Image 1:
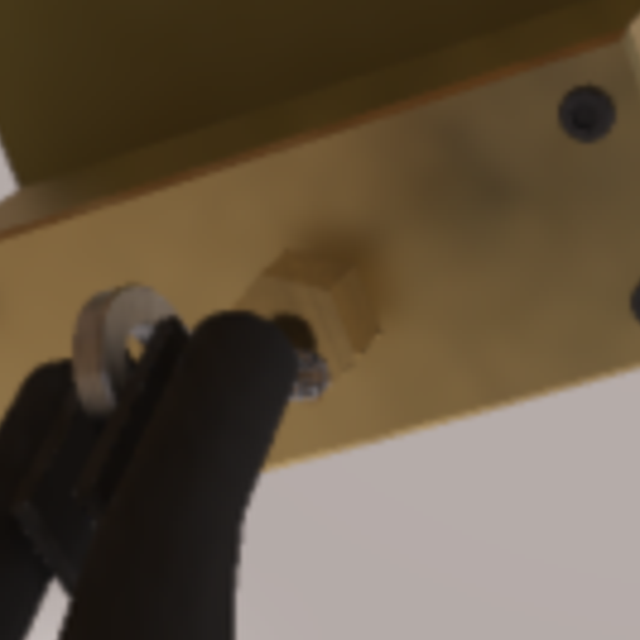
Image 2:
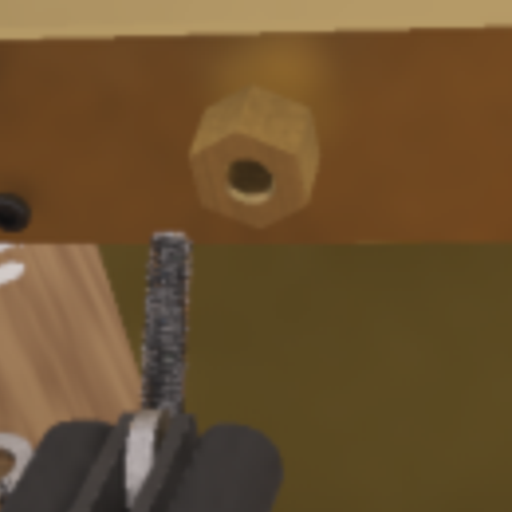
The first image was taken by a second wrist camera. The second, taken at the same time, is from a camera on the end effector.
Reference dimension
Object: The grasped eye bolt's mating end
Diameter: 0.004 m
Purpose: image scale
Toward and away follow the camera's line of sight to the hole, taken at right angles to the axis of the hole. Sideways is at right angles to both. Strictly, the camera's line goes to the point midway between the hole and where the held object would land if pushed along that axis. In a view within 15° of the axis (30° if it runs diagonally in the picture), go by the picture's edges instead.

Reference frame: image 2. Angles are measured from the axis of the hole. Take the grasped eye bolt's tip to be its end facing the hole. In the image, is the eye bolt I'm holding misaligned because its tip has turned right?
No

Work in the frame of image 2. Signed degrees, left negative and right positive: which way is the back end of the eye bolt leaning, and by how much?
+13°

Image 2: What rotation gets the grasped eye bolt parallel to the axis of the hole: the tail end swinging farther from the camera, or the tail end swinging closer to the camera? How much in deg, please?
closer, 18 deg

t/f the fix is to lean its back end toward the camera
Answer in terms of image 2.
true

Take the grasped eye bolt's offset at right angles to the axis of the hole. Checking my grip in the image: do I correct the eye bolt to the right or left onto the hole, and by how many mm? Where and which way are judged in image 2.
Right, 5.1 mm

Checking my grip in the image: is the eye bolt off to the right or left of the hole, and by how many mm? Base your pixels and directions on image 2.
Left, 5.1 mm
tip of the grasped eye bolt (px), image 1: (309, 375)
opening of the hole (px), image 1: (286, 340)
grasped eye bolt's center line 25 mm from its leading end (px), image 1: (127, 375)
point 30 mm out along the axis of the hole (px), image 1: (149, 476)
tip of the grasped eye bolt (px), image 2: (171, 241)
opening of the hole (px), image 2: (248, 181)
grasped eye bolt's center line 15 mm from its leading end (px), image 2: (162, 395)
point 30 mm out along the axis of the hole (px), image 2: (178, 416)
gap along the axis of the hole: 9.6 mm
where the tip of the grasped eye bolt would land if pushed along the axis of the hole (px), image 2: (194, 173)
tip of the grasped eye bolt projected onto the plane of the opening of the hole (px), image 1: (346, 335)
